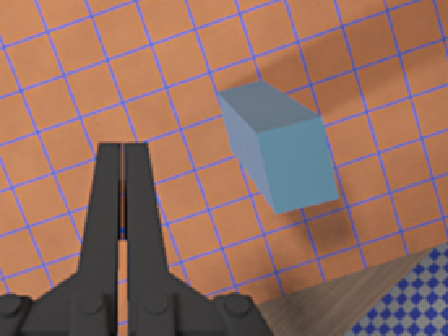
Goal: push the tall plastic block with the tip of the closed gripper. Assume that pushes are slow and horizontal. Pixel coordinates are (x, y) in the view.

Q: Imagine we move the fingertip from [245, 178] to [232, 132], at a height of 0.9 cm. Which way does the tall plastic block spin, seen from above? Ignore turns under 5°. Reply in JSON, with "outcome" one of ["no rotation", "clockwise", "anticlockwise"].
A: {"outcome": "clockwise"}
